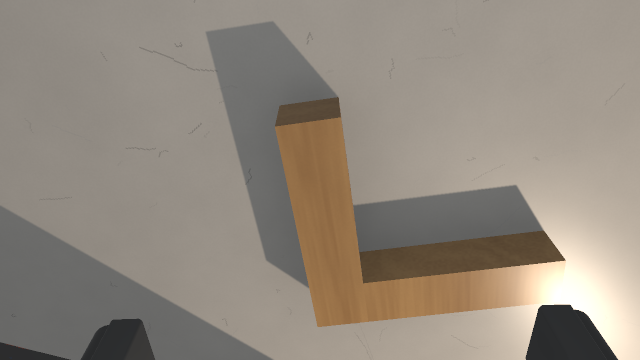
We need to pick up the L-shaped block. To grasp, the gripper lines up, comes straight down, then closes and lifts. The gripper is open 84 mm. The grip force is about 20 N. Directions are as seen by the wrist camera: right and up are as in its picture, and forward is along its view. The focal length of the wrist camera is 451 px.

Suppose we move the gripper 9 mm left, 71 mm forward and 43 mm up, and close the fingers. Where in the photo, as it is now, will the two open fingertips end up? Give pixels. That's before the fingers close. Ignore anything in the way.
(196, 163) and (417, 154)

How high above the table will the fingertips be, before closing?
28 mm

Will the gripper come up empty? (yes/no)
yes

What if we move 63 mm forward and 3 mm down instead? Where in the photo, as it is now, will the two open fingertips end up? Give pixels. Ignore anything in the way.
(216, 290) and (449, 282)

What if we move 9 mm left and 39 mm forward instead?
(171, 298) and (443, 289)

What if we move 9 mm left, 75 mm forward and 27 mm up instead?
(199, 204) and (415, 195)
